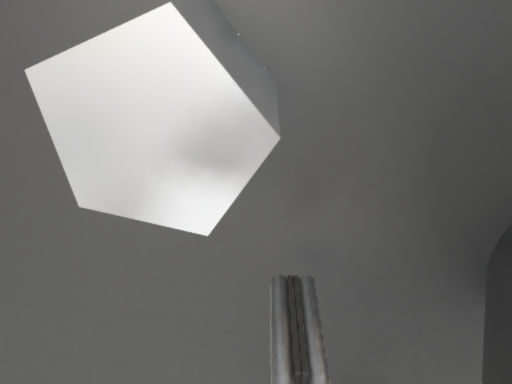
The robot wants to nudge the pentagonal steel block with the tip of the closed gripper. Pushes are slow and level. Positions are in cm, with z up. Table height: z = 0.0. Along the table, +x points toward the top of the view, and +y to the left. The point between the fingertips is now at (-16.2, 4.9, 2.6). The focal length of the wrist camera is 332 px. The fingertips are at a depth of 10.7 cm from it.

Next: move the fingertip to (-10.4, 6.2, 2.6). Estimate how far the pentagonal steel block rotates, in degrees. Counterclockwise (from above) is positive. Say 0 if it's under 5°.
28

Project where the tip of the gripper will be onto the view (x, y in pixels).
(252, 114)

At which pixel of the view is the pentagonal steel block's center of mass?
(178, 108)
